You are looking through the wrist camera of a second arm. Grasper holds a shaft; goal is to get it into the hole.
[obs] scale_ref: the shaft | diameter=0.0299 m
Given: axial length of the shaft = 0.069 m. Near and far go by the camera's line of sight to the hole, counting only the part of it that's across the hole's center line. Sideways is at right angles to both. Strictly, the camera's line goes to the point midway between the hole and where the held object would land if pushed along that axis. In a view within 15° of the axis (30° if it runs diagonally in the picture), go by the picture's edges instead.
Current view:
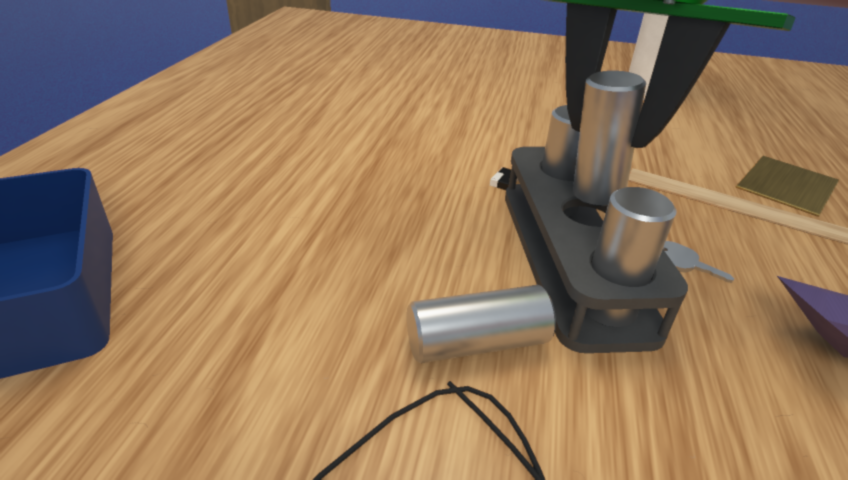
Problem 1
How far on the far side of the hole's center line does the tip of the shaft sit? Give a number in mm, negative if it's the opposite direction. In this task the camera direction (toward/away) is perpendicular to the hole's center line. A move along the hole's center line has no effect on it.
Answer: 9

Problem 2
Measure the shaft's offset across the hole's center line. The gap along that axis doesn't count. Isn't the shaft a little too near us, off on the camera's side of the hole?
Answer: No

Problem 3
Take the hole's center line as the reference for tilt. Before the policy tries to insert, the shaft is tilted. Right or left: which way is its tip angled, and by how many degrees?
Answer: Right, 5.6 degrees
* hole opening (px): (589, 210)
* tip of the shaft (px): (598, 194)
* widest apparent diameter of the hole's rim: 54 px
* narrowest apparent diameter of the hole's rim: 27 px
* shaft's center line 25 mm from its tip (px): (604, 155)
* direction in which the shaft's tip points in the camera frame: [0.05, 0.82, 0.56]
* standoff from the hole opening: 7 mm
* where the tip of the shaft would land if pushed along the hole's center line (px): (596, 204)
